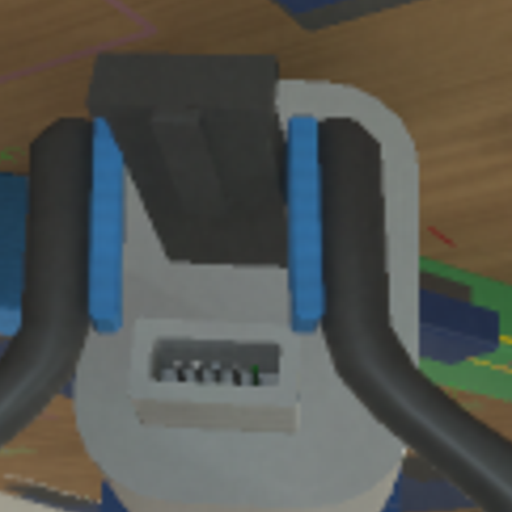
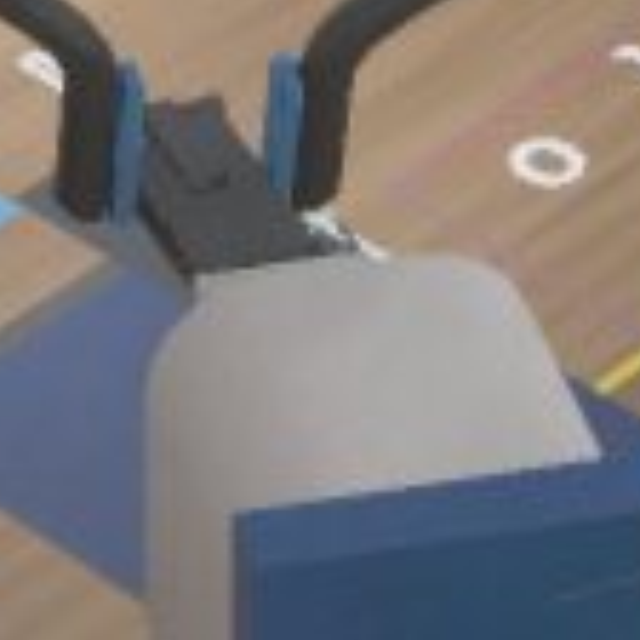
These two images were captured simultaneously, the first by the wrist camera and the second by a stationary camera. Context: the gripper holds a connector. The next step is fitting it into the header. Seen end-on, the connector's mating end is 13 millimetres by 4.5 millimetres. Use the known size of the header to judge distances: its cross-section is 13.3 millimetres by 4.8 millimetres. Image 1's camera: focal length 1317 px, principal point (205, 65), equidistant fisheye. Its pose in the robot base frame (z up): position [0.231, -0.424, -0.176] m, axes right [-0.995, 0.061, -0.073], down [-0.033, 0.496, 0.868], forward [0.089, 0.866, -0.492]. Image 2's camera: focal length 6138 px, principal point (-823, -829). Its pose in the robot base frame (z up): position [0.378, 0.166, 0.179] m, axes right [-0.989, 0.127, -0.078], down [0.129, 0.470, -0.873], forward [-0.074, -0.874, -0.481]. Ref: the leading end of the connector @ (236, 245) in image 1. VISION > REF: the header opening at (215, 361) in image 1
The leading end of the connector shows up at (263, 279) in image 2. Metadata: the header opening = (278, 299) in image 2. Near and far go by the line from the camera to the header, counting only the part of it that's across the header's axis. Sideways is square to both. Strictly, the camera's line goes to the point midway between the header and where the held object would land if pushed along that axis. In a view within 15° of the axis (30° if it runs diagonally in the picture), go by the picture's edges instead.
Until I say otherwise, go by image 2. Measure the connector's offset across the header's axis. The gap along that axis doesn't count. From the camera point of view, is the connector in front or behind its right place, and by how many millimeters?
Behind, 8.3 mm

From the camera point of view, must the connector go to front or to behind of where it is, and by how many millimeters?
To front, 8.3 mm

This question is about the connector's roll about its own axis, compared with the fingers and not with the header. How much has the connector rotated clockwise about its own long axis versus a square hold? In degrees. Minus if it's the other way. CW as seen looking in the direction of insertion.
8.0

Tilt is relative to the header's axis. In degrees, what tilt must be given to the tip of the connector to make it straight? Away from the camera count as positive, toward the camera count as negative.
+2.1°

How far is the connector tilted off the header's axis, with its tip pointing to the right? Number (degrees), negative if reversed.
7.8

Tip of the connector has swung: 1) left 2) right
2
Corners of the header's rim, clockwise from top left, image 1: (152, 336), (281, 343), (278, 387), (148, 380)
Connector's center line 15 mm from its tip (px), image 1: (210, 168)
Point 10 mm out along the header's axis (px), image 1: (209, 332)
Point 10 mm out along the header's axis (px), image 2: (249, 235)
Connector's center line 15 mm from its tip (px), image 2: (206, 199)
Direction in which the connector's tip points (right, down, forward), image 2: [0.23, 0.38, -0.89]
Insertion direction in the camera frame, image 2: [0.13, 0.47, -0.87]
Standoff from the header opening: 12.7 mm
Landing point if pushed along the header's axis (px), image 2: (299, 359)
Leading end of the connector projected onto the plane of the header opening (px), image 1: (241, 290)
